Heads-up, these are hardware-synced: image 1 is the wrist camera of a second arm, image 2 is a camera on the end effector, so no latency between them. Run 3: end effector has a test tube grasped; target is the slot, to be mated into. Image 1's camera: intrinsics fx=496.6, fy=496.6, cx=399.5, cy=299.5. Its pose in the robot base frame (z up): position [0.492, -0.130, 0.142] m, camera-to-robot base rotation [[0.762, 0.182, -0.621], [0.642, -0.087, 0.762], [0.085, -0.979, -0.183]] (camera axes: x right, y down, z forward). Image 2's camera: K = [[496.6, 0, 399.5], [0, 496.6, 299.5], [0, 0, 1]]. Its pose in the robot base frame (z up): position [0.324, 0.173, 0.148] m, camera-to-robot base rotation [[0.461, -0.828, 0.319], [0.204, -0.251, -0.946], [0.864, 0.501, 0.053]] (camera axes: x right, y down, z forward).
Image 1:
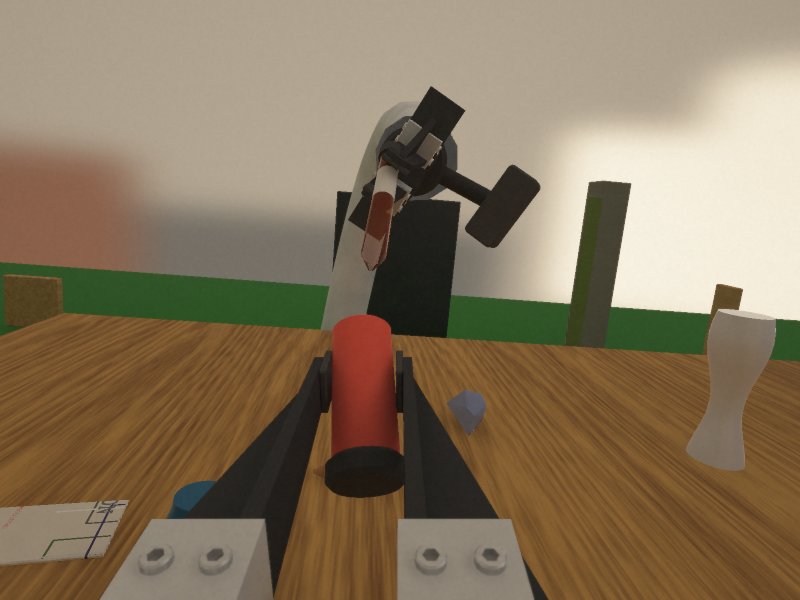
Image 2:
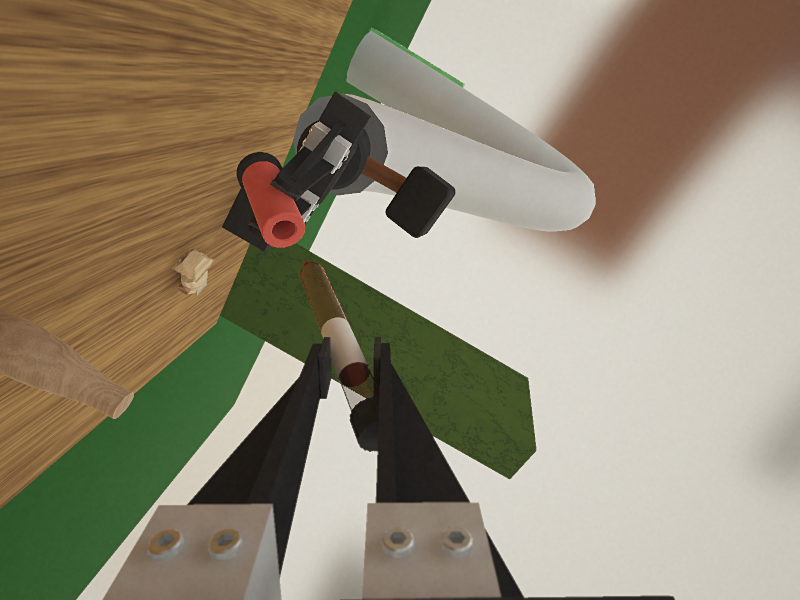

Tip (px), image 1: x=371, y=268
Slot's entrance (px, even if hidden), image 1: x=361, y=331
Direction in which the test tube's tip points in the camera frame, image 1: [-0.07, 0.67, -0.74]
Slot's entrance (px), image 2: x=284, y=231
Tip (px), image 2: x=307, y=262
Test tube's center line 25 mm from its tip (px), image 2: x=322, y=298
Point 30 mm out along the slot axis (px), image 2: x=304, y=279
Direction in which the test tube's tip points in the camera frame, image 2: [-0.34, -0.54, 0.77]
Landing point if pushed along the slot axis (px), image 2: x=290, y=224
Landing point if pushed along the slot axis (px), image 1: x=374, y=328
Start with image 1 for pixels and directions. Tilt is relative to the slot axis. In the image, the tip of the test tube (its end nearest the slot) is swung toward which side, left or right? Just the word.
left
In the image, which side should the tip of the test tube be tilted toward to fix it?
Right
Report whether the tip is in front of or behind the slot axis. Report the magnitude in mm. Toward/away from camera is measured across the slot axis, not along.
In front, 1.0 mm
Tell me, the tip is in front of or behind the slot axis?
In front
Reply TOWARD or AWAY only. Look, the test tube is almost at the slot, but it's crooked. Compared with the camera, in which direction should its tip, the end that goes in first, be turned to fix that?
AWAY
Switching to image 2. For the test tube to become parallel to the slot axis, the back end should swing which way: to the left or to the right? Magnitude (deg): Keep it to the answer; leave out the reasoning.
Right, 1 degree
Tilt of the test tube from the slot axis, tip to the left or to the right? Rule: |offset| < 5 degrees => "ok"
ok
